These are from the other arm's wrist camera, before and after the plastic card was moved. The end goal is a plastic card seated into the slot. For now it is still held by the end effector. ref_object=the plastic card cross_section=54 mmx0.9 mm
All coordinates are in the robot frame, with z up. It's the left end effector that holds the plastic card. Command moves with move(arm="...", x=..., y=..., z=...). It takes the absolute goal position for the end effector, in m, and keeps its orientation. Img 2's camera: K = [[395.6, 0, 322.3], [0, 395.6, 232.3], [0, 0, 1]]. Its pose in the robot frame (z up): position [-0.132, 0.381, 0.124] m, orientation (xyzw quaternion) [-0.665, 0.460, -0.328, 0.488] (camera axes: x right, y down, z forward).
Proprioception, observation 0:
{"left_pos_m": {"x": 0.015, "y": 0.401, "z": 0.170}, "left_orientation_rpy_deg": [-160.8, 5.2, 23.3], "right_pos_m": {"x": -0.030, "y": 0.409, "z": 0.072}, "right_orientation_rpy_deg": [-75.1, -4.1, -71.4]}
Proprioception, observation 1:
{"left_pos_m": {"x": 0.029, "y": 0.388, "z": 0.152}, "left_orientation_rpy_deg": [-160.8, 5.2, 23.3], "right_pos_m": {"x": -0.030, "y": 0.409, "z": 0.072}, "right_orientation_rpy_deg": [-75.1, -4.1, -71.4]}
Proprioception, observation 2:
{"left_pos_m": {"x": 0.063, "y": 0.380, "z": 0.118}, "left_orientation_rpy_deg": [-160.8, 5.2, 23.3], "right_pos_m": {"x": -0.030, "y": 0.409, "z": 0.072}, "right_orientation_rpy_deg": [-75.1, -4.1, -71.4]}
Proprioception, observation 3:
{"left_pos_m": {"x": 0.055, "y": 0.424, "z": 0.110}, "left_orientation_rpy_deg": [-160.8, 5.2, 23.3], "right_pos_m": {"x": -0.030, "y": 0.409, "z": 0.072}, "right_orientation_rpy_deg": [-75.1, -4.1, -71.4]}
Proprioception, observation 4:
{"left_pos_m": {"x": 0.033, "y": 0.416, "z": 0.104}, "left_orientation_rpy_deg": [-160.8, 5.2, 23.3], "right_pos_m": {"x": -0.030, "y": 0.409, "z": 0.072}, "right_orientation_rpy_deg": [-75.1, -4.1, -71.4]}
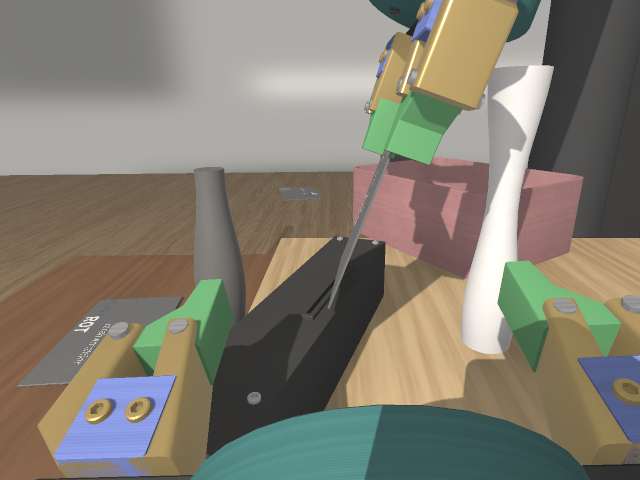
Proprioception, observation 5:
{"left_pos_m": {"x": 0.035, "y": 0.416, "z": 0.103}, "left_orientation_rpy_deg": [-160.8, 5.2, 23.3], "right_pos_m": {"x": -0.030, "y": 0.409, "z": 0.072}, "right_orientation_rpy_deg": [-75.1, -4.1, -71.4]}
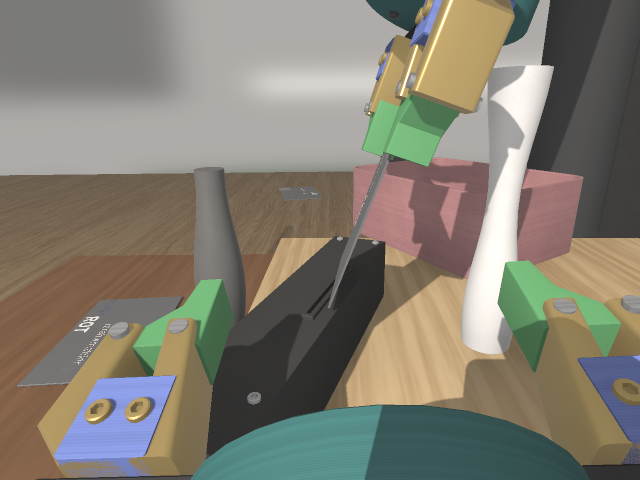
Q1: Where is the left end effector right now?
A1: {"x": 0.035, "y": 0.416, "z": 0.103}
